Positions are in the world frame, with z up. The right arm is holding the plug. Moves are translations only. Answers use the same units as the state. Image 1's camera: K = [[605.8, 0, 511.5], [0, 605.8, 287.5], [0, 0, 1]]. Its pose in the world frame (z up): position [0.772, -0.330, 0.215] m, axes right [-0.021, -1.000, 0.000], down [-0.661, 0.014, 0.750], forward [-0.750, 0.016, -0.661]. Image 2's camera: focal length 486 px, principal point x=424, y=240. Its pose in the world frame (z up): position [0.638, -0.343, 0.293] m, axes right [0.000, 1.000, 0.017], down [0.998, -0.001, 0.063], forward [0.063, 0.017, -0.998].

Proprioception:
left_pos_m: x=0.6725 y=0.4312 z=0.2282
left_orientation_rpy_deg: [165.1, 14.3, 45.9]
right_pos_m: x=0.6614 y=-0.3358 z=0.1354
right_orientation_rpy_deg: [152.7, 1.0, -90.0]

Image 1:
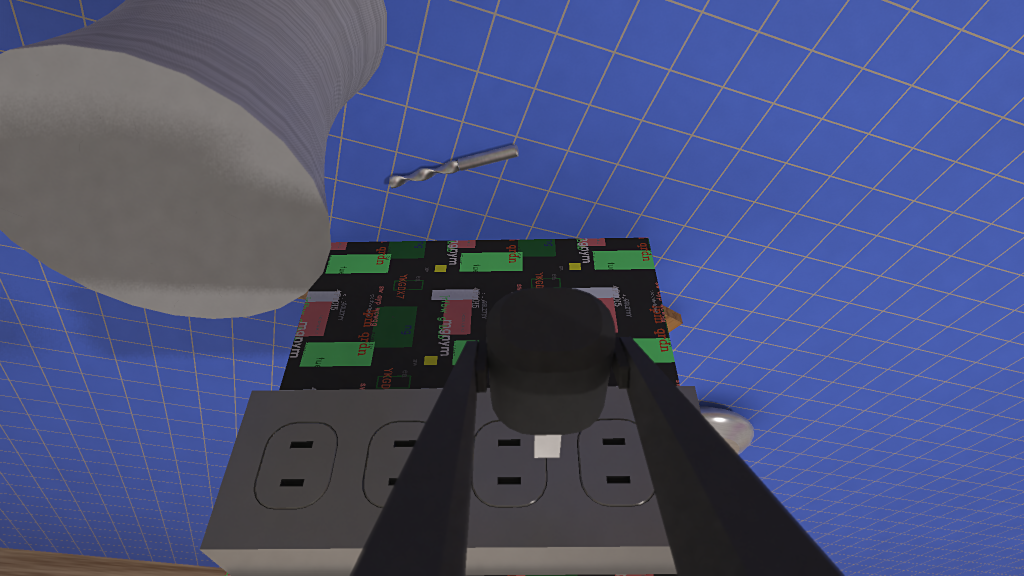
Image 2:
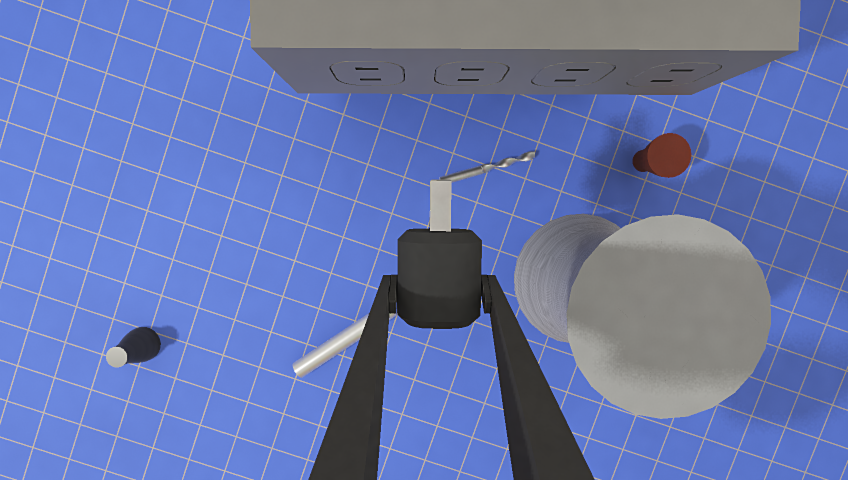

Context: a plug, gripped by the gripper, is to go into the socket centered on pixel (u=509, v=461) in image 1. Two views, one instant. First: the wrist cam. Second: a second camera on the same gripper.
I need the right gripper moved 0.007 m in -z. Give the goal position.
x=0.6614 y=-0.3358 z=0.1284
